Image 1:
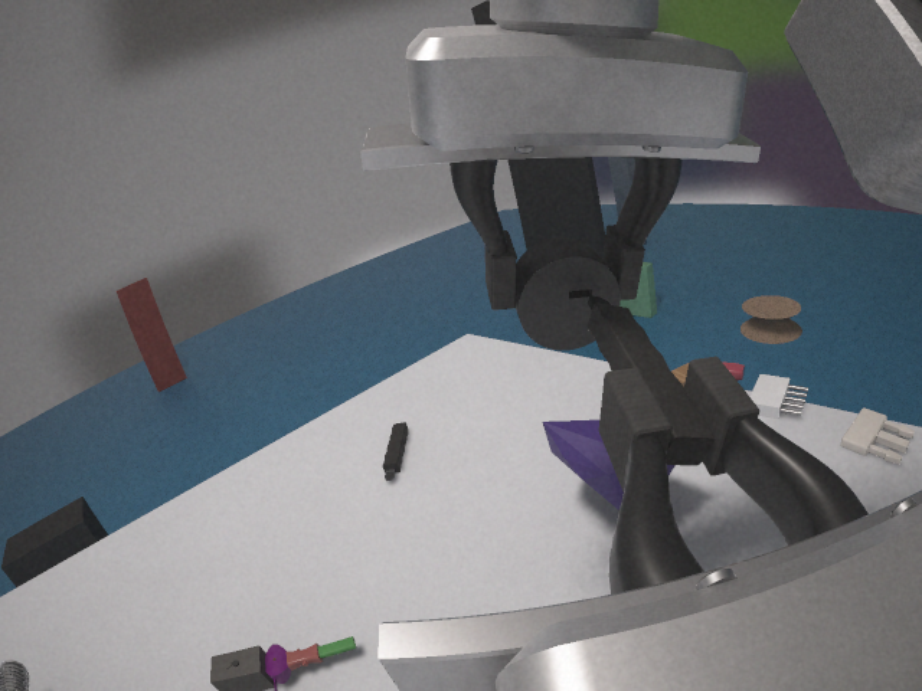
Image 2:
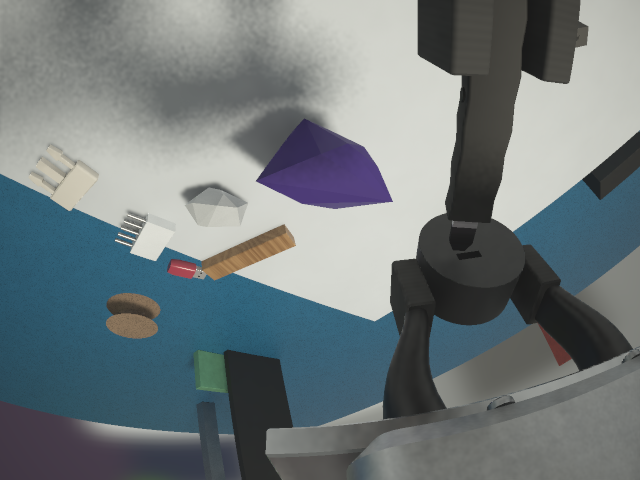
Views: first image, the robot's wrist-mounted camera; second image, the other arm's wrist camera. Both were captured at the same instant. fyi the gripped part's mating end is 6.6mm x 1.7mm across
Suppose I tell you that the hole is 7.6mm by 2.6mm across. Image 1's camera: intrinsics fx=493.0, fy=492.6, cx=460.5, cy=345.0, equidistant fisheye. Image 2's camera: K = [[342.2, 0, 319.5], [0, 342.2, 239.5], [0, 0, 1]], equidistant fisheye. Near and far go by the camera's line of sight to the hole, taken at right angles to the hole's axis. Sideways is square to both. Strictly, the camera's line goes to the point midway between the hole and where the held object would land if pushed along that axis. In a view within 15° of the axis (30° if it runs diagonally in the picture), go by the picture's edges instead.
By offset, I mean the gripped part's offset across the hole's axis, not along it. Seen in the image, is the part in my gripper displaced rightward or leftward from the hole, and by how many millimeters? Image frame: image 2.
Leftward, 3 mm
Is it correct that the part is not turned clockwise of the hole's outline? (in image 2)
No
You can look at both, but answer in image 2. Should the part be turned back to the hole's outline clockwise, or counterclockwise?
counterclockwise
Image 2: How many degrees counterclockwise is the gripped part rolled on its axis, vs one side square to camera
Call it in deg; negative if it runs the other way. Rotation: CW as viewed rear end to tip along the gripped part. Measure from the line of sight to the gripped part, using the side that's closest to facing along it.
16
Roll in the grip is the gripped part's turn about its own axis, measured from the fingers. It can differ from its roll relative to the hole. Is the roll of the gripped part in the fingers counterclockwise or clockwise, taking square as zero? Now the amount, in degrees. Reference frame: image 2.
clockwise, 16°
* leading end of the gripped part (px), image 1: (594, 297)
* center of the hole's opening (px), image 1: (580, 294)
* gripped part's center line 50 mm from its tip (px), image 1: (656, 397)
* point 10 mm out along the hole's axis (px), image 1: (589, 309)
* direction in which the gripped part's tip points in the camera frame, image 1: [-0.07, -0.53, 0.84]
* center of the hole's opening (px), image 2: (469, 255)
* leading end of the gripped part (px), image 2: (458, 249)
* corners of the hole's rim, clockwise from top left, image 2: (455, 253), (478, 250), (482, 256), (459, 260)
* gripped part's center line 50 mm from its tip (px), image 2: (490, 68)
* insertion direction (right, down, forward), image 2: [0.08, 0.75, 0.65]
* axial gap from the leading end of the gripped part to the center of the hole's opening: 3 mm
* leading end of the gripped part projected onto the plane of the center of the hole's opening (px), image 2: (456, 256)
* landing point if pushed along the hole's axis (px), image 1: (592, 293)
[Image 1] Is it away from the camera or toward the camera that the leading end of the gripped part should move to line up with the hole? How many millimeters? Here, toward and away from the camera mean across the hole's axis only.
toward, 2 mm
